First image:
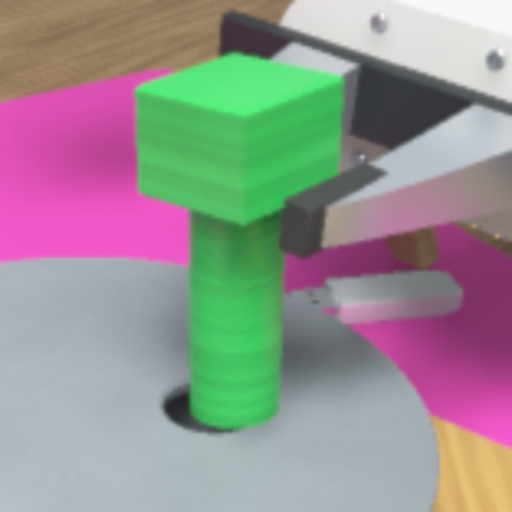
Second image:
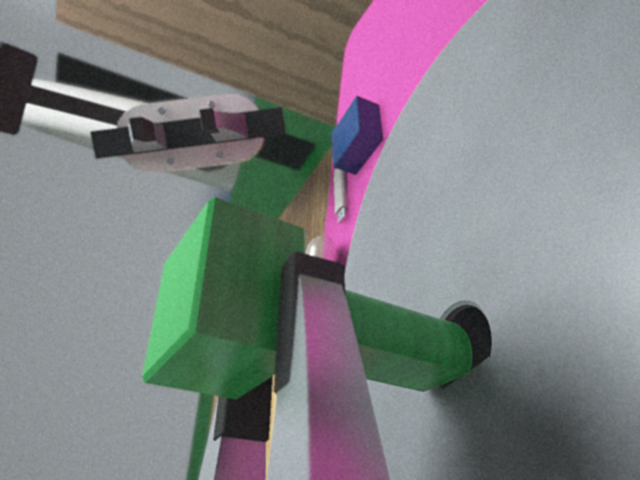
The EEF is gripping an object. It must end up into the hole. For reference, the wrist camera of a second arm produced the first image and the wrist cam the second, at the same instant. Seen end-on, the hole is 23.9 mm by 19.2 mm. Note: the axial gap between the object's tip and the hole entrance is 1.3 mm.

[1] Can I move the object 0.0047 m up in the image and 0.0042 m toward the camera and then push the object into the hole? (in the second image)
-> Not yet. Swing the object's rear end 2° down in the image and 6° away from the camera, pivoting on its leading end. Roll it 6° counterclockwise, as seen from its rear end. Then make that move, and guide it straight in.
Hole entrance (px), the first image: [210, 403]
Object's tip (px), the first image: [234, 405]
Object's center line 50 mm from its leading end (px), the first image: [237, 205]
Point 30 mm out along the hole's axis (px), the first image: [219, 294]
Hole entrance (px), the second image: [458, 346]
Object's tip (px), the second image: [442, 360]
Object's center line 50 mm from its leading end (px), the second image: [284, 319]
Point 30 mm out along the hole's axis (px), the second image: [363, 325]
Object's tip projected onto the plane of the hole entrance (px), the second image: [446, 361]
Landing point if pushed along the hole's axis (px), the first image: [234, 410]
